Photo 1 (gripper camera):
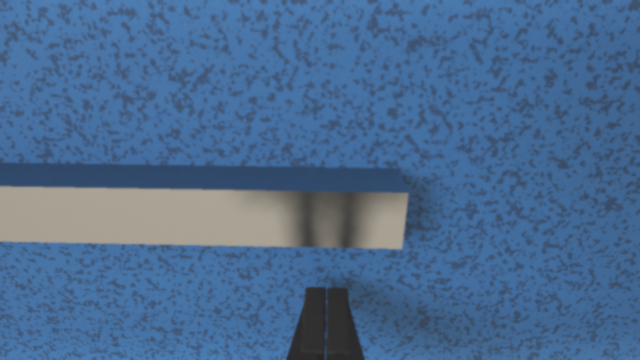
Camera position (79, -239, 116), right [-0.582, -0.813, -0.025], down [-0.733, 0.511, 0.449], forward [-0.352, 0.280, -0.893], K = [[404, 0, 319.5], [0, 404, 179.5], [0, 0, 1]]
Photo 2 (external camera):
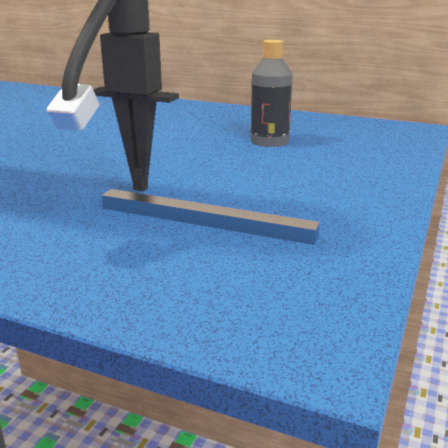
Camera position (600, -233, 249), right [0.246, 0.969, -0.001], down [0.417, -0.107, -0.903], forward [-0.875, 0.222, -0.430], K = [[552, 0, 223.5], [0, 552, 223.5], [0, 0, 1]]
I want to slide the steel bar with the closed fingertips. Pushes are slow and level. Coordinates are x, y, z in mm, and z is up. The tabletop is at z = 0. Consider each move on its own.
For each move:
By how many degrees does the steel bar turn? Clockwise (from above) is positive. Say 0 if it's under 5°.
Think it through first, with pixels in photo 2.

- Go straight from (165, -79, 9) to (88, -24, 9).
Center of mass: (204, 214)
Path: (269, 243) to (295, 205)
Looking along the push, its line passes 83 mm right of the center of mass.
Pushing on the right turns it counterclockwise.
Answer: -27

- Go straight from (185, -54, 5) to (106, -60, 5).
Center of mass: (204, 214)
Path: (301, 254) to (268, 219)
Looking along the push, its line passes 61 mm right of the center of mass.
Pushing on the right turns it counterclockwise.
Answer: -15

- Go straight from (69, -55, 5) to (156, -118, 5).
Center of mass: (204, 214)
Path: (262, 205) to (226, 248)
Looking along the push, its line passes 46 mm left of the center of mass.
Pushing on the left turns it clockwise.
Answer: 31

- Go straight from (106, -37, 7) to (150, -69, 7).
Center of mass: (204, 214)
Path: (289, 215) to (274, 237)
Looking along the push, its line passes 83 mm left of the center of mass.
Pushing on the left turns it clockwise.
Answer: 15

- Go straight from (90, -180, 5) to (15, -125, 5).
Center of mass: (204, 214)
Path: (151, 226) to (190, 193)
Looking along the push, its line passes 43 mm left of the center of mass.
Pushing on the left turns it clockwise.
Answer: 31

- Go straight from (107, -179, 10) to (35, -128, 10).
Center of mass: (204, 214)
Path: (154, 228) to (191, 196)
Looking along the push, its line passes 32 mm left of the center of mass.
Pushing on the left turns it clockwise.
Answer: 24
